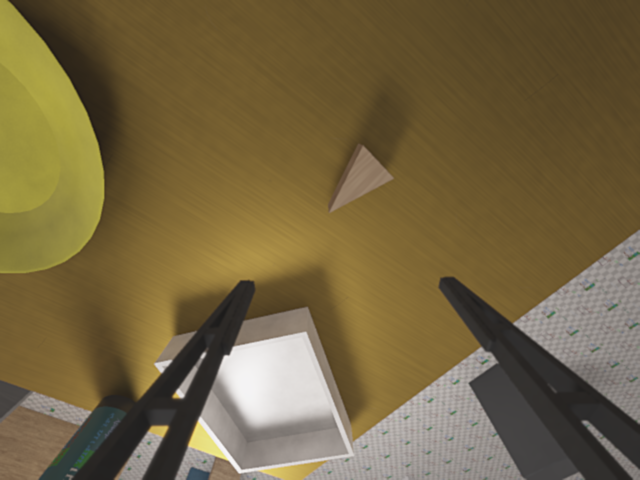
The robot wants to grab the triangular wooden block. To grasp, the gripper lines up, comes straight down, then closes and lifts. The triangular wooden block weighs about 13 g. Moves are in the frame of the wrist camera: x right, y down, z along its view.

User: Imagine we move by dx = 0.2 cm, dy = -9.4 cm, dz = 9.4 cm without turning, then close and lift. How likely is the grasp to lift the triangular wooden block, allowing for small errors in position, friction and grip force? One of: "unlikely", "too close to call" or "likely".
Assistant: unlikely

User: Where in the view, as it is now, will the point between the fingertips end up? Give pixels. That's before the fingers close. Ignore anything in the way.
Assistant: (337, 142)

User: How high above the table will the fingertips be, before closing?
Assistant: 0.6 cm

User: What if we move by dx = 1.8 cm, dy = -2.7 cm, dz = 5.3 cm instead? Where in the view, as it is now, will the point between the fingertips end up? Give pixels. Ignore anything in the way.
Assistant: (366, 224)
